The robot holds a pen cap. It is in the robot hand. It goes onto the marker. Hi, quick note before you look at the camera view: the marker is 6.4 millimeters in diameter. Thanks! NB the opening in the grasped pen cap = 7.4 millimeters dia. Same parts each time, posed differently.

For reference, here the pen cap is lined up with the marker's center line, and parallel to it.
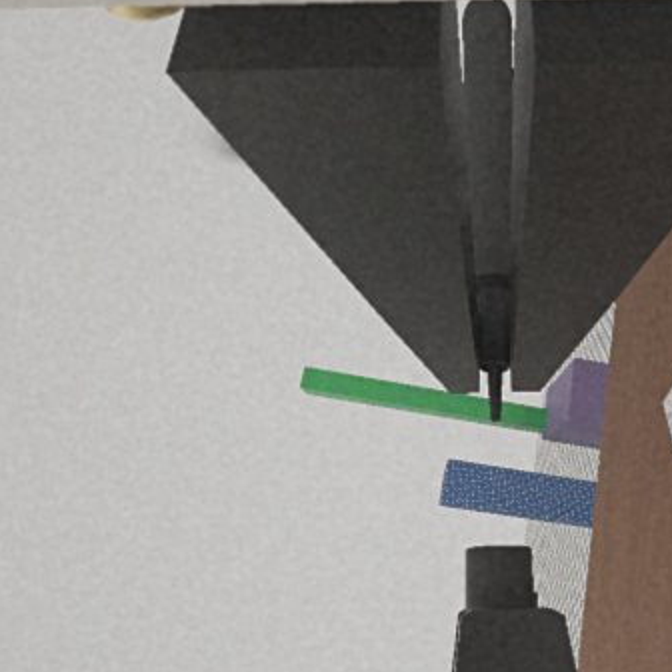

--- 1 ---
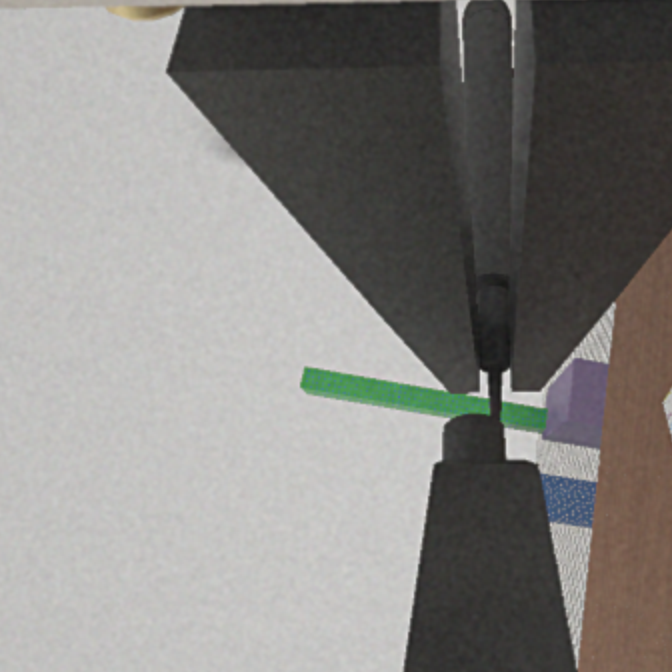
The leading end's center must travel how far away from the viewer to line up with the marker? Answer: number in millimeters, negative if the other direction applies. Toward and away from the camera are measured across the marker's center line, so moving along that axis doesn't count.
+0.2

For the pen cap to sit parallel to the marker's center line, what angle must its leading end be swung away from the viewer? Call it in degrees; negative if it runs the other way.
-11

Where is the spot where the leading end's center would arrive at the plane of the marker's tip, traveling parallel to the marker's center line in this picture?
(473, 419)

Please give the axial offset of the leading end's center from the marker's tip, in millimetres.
1.7

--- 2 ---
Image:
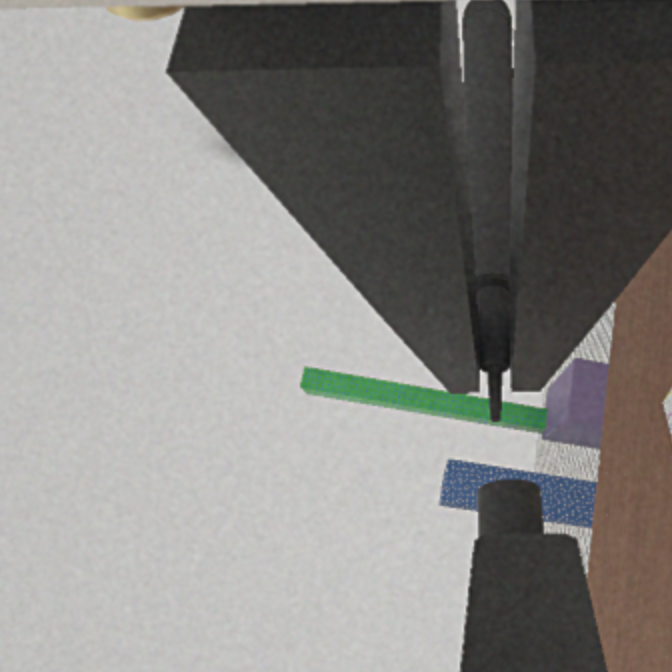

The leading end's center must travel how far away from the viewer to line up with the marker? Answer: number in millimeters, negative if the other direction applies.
-1.4

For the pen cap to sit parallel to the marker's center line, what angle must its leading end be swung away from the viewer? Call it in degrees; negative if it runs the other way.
-8

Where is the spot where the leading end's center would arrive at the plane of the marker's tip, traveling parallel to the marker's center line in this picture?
(506, 422)

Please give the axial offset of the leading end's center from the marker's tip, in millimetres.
12.4

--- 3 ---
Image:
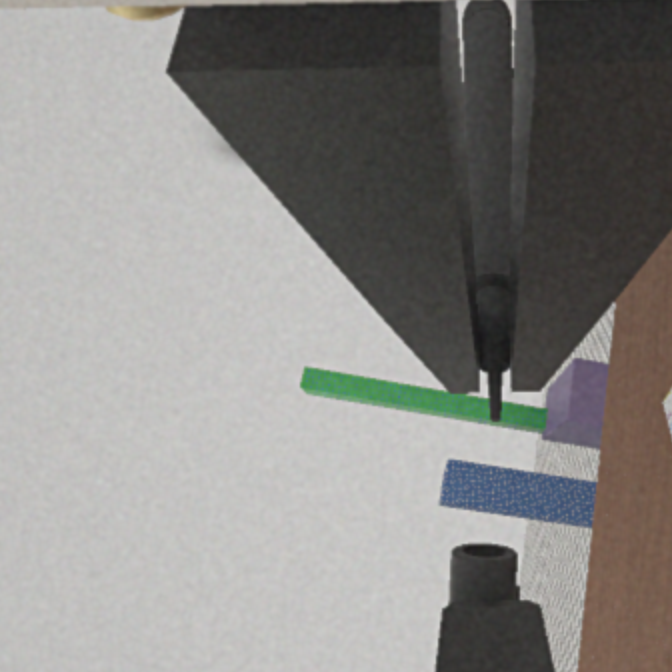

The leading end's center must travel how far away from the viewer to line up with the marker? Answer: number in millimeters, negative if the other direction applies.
+0.2

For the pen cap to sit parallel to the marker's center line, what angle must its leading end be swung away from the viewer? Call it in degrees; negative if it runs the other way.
+20

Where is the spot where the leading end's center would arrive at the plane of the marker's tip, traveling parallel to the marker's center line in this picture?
(483, 419)

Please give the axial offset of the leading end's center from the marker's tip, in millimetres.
22.9

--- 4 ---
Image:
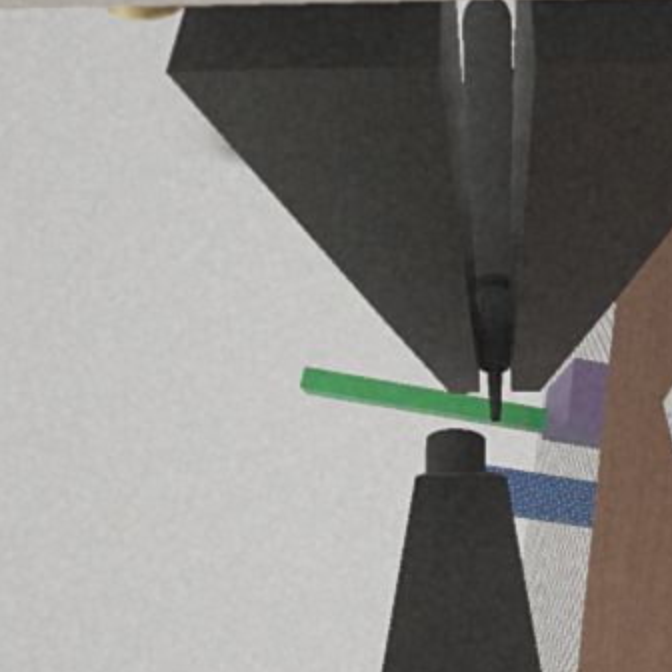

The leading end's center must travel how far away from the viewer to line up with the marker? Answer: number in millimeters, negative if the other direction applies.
-3.9

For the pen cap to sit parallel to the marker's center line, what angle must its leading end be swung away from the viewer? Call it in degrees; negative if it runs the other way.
-1

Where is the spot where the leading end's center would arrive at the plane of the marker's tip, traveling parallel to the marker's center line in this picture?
(455, 427)

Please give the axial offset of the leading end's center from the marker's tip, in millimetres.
2.0
